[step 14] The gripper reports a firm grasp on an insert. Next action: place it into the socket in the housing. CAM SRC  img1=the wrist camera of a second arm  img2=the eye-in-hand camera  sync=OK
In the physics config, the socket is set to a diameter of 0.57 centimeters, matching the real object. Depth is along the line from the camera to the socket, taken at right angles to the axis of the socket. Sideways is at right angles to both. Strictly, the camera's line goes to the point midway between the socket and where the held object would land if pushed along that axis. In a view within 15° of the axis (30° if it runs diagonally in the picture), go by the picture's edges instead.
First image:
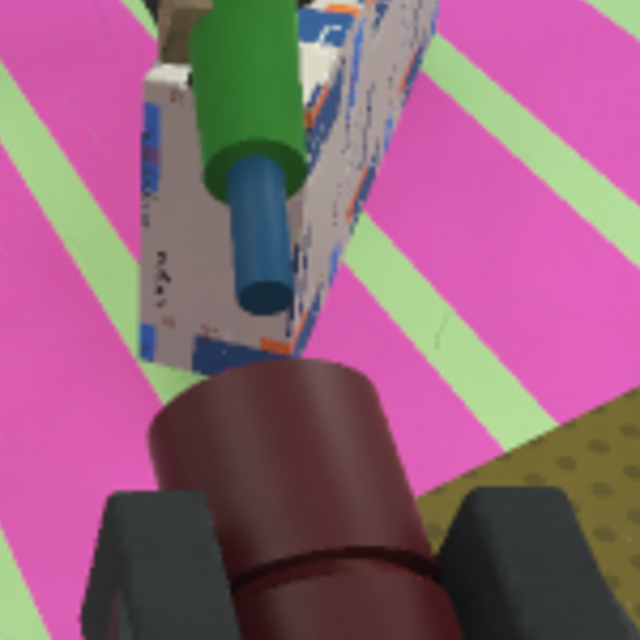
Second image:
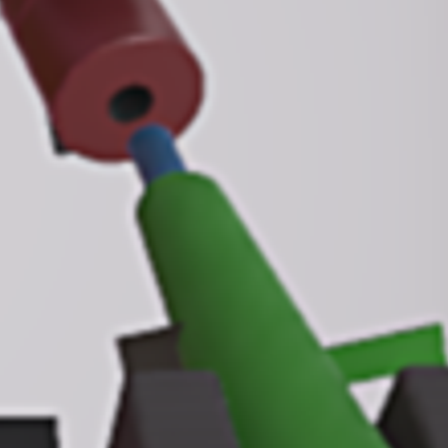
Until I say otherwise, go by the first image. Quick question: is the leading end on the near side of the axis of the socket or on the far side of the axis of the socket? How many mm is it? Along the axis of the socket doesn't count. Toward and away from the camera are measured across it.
3 mm to the far side

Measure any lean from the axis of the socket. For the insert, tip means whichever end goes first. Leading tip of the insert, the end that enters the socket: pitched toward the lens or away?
Toward the lens

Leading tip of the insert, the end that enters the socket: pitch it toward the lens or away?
Away
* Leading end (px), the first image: [265, 298]
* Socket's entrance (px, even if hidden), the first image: [259, 417]
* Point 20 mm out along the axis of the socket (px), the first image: [203, 224]
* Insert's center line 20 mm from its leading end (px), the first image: [251, 139]
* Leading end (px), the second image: [149, 144]
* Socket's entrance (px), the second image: [130, 104]
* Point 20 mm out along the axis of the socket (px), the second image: [188, 209]
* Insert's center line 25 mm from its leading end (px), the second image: [204, 259]
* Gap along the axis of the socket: 13 mm
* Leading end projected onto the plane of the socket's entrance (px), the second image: [114, 80]
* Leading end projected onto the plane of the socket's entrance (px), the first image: [304, 423]

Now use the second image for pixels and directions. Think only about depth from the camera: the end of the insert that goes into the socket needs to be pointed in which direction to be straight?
Toward the camera

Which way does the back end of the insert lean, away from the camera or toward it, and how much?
Toward the camera, 12.7 degrees.

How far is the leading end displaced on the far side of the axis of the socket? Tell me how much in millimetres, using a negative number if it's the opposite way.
-4

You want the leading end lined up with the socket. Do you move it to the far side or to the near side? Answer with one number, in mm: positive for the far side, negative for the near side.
4
